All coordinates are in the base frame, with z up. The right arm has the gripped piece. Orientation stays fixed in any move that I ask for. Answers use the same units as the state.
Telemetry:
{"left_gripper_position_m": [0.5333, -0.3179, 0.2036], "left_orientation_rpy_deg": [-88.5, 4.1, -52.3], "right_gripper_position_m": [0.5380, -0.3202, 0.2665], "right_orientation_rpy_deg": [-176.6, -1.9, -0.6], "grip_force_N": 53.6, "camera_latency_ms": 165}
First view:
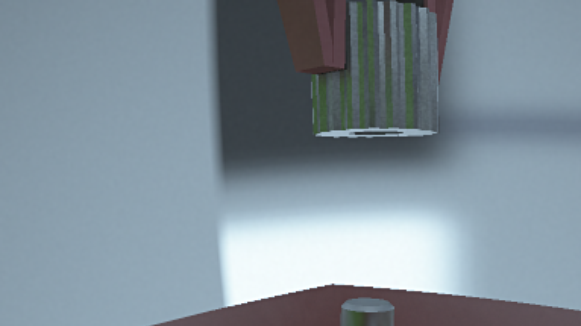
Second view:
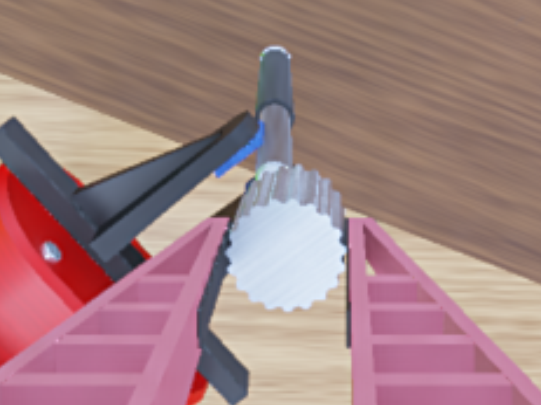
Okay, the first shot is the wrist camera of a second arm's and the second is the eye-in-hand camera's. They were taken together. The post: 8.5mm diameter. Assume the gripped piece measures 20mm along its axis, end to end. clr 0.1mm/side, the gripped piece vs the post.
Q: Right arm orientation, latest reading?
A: [-176.6, -1.9, -0.6]
